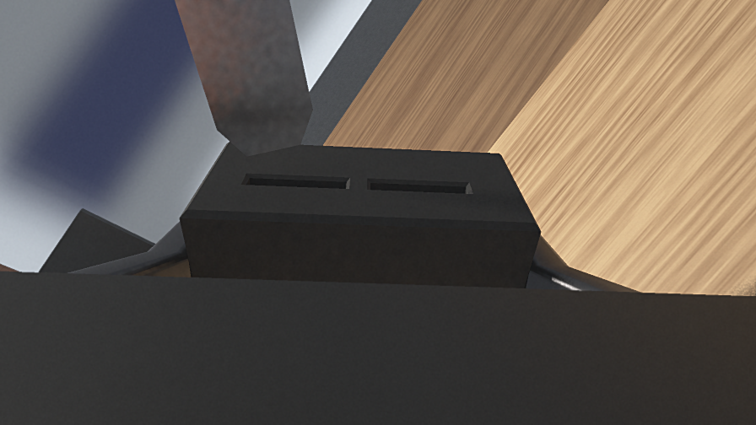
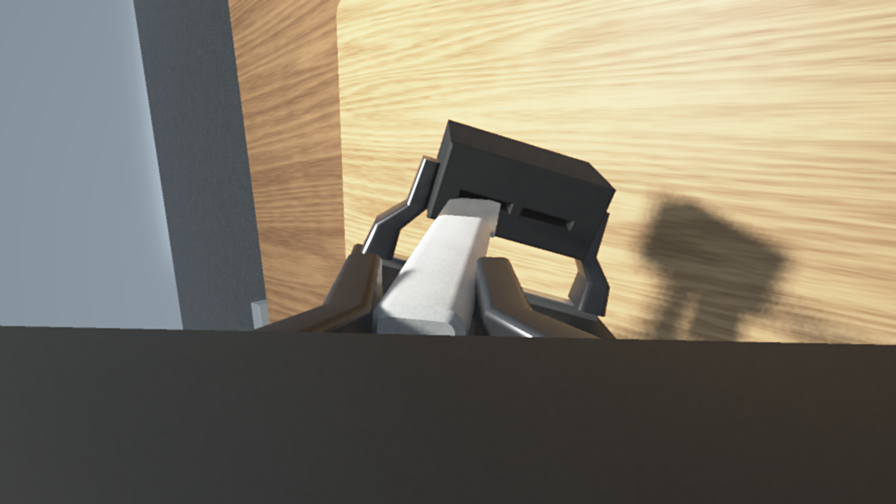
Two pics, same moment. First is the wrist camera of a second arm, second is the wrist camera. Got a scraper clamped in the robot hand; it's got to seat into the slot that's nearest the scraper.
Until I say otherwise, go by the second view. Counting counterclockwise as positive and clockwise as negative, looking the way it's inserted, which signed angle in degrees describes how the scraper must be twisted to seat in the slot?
-15°
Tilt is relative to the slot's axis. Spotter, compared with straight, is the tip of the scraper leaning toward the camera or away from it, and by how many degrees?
Away from the camera, 10°
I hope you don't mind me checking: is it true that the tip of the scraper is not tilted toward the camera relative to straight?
Yes
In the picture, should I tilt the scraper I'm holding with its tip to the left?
Yes
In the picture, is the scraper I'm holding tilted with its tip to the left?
No
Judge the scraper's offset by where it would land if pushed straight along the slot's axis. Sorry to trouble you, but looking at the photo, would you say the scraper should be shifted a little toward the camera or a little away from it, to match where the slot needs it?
away
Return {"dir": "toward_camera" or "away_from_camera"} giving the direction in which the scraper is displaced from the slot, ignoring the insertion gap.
{"dir": "toward_camera"}
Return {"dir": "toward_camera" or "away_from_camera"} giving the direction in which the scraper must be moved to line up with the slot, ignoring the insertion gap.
{"dir": "away_from_camera"}
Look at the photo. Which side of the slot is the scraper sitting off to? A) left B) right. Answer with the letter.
A
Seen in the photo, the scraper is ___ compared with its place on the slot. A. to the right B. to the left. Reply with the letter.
B
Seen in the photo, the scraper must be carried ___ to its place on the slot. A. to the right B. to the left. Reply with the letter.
A
